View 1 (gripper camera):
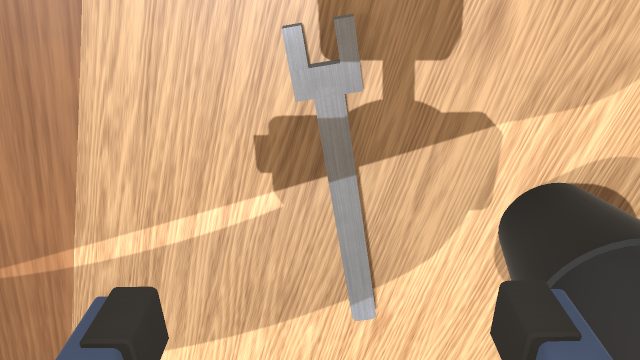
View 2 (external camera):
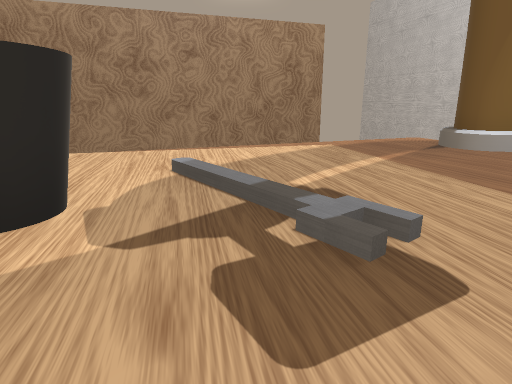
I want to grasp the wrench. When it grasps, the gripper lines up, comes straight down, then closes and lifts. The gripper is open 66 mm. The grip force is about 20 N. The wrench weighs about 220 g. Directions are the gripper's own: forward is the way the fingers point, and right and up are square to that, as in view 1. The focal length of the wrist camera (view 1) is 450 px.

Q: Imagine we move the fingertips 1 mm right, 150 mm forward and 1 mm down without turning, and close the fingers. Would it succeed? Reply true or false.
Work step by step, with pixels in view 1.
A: Open fingertips: (261, 99) and (393, 97)
Their height above the table: 4 mm
Way in: clear.
The fingers overlap it by 4 mm from their tips.
Width at the pads: 33 mm
Once gripped, the pads press on it about 5° from head-on.
Weight: about 220 g
Center of mass: (342, 178), 47 mm horizontally from the middle of where it's gripped
The pads can hold that.
Answer: true
